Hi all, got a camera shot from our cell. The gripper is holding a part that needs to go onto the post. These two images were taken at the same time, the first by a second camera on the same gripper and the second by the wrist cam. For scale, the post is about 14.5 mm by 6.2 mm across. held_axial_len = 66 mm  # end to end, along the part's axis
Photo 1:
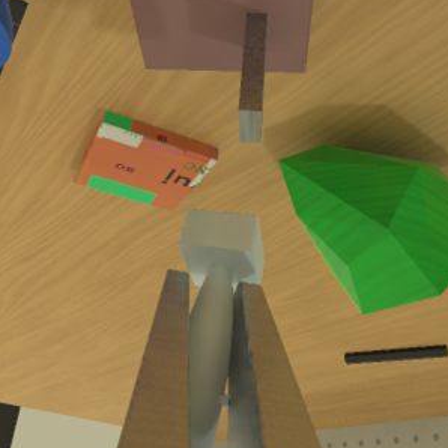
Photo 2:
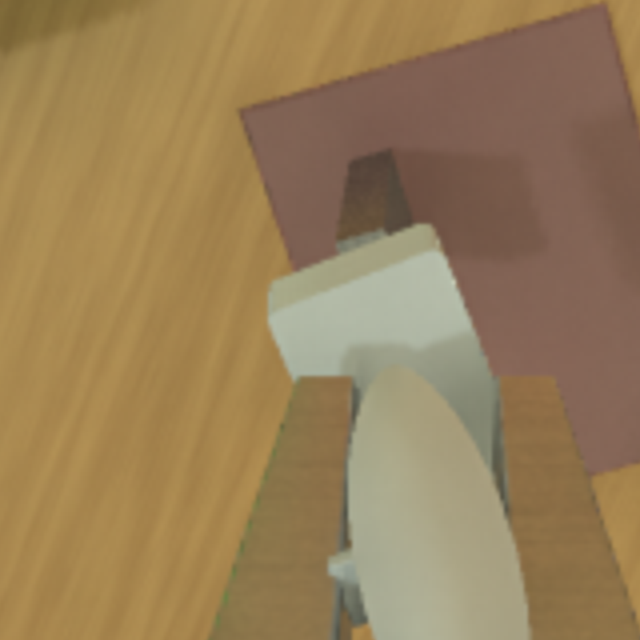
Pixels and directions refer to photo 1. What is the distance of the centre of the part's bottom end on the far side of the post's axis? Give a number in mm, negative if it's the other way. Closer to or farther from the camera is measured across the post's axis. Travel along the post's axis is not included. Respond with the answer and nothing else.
3.3
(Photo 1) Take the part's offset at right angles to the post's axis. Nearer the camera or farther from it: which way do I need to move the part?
Nearer the camera.
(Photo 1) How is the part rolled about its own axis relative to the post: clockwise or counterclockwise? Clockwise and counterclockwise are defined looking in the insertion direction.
Counterclockwise
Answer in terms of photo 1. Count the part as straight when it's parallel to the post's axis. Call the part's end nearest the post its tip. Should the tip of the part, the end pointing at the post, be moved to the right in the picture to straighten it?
No
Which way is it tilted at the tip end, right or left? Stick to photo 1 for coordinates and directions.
right
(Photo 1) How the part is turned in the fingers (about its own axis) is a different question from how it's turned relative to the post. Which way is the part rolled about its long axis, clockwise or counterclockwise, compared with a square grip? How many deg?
21° counterclockwise
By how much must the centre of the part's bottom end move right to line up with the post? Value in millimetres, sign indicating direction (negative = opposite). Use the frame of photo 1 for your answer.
3.6
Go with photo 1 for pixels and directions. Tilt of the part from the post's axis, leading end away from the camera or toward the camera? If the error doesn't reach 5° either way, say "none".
none
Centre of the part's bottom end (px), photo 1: (228, 236)
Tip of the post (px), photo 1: (250, 127)
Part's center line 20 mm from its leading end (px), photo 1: (213, 310)
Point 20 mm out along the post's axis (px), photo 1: (245, 188)
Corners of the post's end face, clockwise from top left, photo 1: (238, 110), (261, 111), (260, 143), (239, 142)
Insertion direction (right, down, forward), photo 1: [0.09, -0.86, 0.50]
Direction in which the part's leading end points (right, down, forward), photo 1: [0.19, -0.85, 0.49]
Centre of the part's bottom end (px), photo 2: (394, 364)
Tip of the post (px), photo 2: (377, 289)
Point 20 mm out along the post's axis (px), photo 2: (371, 353)
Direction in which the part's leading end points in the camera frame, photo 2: [-0.10, -0.24, 0.96]
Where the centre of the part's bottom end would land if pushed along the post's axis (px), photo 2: (399, 258)
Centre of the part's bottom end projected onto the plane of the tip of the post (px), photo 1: (236, 133)
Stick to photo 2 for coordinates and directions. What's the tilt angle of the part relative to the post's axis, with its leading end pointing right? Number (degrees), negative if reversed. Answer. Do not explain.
-5
